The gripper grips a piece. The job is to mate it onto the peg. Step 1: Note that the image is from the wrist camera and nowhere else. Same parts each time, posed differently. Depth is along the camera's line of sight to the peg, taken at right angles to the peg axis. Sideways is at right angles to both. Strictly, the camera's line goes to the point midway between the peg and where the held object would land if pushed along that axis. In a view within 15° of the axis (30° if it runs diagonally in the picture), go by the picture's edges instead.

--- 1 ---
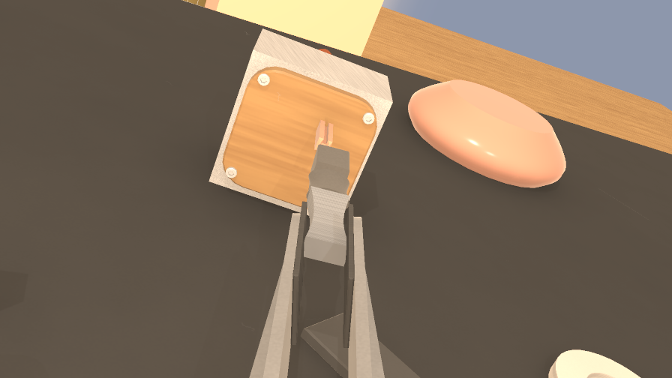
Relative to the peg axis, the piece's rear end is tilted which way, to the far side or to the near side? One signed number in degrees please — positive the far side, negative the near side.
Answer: 1.0
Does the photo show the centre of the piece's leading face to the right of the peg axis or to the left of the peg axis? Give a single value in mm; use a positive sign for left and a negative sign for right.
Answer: -3
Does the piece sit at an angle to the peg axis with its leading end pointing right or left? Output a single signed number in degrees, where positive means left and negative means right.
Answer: -0.4
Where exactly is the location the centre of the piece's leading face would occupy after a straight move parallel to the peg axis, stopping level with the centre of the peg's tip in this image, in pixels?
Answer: (330,149)
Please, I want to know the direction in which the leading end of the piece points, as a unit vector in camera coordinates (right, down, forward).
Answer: [0.02, -0.46, 0.89]

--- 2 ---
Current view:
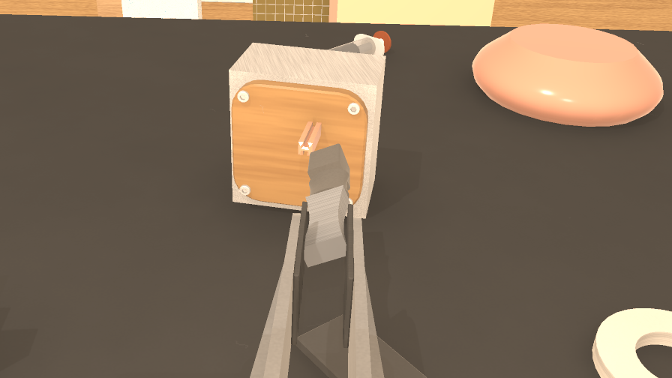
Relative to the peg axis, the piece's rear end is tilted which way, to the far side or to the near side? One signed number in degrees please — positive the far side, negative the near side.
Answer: -5.2
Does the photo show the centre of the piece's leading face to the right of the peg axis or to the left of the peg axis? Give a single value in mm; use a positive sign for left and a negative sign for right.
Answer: -10
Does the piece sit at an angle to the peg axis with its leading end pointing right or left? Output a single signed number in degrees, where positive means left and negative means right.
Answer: 6.8
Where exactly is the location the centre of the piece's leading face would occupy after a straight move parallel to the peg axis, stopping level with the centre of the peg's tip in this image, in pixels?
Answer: (333,152)
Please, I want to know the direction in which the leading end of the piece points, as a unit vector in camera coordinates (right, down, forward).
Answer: [0.02, -0.46, 0.89]

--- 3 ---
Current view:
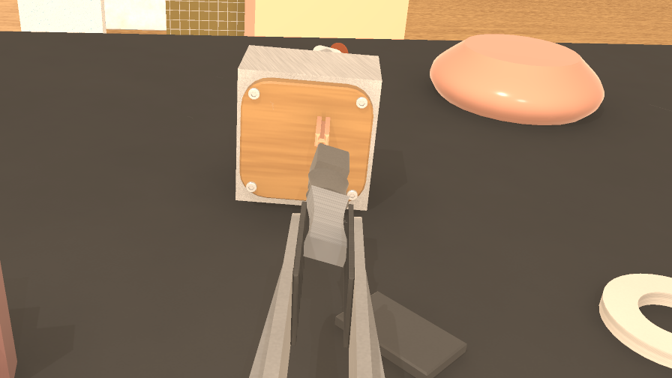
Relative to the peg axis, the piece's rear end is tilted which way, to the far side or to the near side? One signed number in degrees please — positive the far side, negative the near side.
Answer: 0.2
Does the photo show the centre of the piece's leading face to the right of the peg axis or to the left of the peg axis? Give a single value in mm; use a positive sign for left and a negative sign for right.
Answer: -3
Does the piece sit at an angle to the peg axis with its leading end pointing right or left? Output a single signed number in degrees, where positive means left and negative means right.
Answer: 0.2
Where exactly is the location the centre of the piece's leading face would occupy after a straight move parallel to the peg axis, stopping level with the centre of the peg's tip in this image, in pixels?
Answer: (330,138)
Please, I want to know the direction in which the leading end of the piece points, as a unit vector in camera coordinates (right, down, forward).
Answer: [0.01, -0.46, 0.89]

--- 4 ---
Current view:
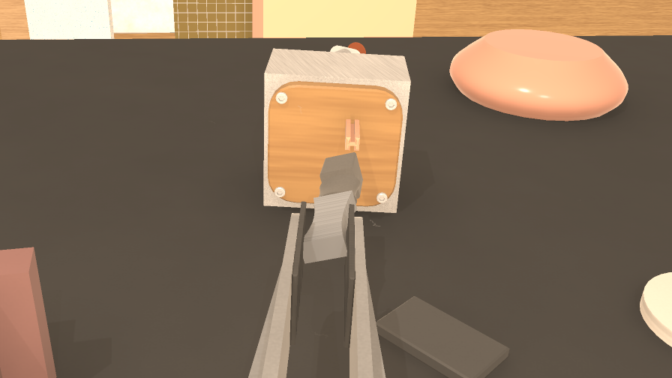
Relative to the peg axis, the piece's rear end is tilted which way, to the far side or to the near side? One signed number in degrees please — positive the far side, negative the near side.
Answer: -3.7
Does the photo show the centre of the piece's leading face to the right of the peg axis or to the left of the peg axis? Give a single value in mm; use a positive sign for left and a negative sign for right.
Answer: 3
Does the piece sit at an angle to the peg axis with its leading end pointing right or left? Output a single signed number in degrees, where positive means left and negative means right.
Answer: -5.2
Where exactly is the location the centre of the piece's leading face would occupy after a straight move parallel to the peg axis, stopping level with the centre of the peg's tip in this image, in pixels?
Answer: (344,150)
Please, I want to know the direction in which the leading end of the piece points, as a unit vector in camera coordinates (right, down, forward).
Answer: [0.11, -0.40, 0.91]

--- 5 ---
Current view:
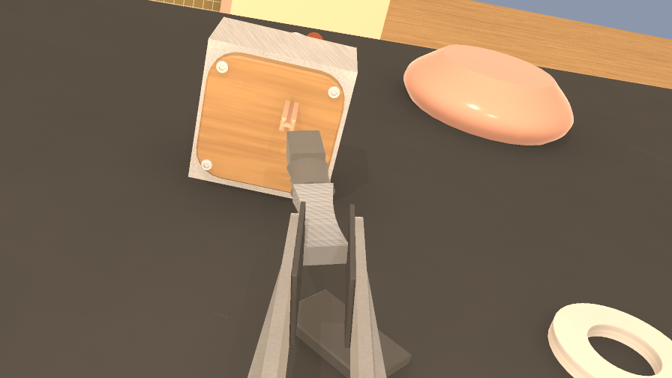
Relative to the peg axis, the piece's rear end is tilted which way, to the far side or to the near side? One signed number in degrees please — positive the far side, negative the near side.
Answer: 6.4
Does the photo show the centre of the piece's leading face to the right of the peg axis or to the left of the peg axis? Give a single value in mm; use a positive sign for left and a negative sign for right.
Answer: -7
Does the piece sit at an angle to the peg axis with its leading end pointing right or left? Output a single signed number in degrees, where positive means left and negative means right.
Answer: 10.8
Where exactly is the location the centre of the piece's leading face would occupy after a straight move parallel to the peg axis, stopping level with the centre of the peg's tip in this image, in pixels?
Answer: (304,131)
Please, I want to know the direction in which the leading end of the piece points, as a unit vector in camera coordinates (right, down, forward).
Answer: [-0.15, -0.57, 0.81]

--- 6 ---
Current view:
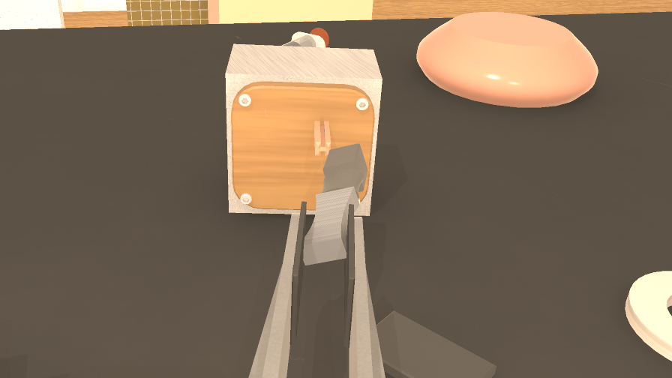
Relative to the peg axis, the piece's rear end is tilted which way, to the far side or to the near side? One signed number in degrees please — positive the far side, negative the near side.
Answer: -2.5
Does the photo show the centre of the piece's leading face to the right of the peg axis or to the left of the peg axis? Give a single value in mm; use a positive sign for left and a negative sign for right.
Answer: -9
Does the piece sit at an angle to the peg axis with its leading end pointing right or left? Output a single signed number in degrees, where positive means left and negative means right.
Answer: -10.3
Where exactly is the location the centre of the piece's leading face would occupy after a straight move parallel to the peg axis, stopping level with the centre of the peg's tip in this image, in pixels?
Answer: (348,158)
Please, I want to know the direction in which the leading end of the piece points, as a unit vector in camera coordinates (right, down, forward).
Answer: [0.14, -0.46, 0.88]

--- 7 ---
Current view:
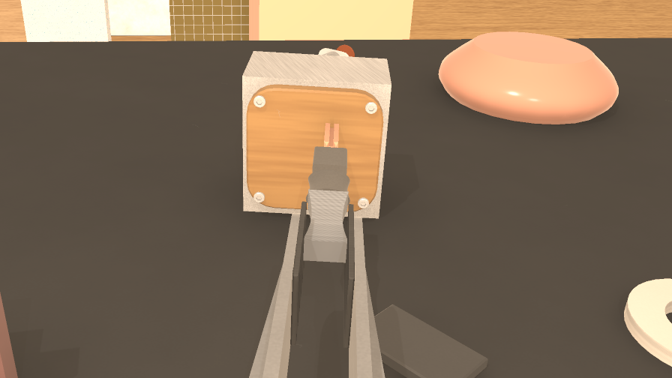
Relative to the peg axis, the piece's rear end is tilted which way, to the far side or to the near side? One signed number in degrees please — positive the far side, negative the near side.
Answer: 0.0
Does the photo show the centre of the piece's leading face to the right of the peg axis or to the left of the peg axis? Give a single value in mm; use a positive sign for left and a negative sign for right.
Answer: 0
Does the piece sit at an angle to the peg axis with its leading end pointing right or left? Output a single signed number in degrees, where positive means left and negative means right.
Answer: 0.0
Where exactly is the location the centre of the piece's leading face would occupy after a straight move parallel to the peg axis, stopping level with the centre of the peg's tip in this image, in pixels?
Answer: (330,149)
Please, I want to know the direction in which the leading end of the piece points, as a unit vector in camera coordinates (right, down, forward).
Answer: [0.02, -0.46, 0.89]

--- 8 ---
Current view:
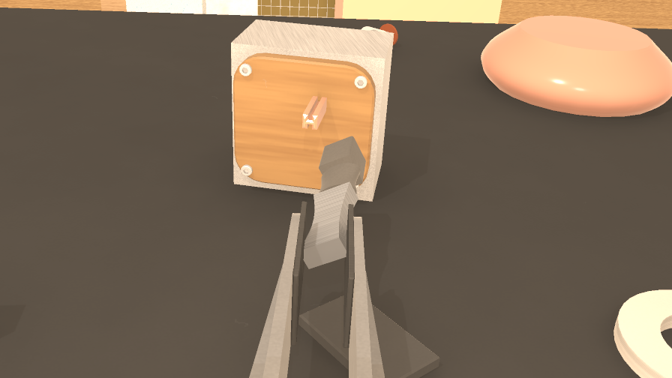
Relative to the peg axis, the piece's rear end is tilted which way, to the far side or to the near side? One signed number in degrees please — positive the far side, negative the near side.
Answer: 1.4
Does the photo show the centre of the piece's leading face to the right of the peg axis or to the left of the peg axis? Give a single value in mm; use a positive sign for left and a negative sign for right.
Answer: -16
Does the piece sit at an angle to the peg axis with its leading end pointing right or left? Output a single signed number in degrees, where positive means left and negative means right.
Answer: 3.8
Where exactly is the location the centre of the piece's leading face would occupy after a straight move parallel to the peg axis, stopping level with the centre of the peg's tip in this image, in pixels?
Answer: (345,153)
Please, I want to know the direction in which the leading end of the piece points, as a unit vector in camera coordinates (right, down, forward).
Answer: [0.11, -0.51, 0.85]
